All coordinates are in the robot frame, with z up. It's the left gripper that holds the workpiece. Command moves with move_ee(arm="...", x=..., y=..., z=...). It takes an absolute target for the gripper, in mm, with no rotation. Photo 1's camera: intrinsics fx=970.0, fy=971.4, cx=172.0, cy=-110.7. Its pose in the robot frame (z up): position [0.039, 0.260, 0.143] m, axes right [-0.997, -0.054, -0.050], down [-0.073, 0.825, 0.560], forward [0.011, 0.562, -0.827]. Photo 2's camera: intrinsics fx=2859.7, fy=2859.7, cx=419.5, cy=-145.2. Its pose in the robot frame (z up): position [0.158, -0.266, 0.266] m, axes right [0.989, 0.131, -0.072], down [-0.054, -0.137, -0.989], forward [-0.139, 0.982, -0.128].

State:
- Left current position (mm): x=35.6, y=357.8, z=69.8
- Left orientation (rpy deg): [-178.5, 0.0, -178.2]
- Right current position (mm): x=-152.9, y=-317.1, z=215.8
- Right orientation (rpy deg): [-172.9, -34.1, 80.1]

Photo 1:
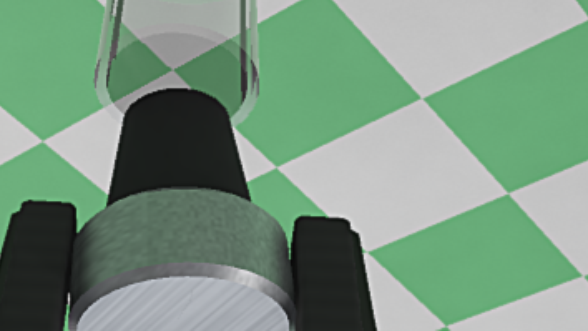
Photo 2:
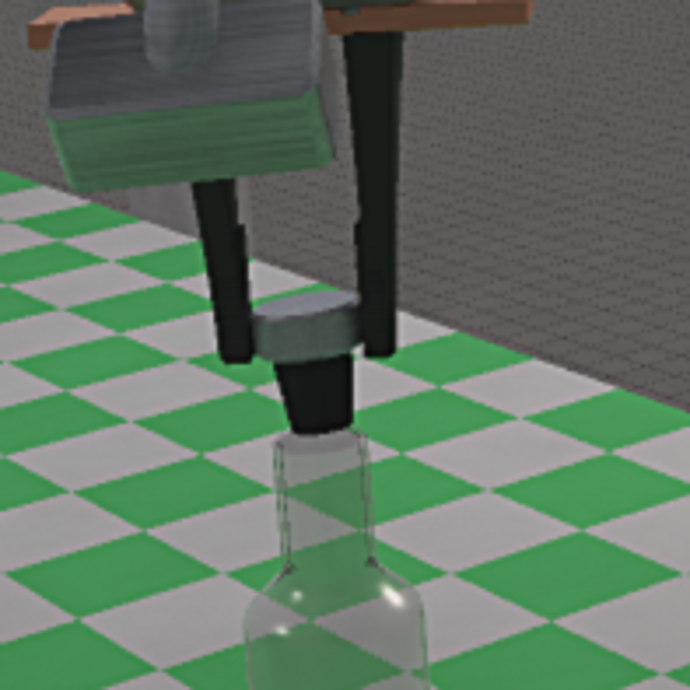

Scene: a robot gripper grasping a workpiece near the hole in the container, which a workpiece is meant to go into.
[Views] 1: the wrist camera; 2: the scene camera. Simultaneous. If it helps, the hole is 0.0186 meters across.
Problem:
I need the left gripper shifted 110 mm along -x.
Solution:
move_ee(arm="left", x=-74.4, y=357.8, z=69.8)

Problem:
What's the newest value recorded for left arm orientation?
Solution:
[-178.5, 0.0, -178.2]
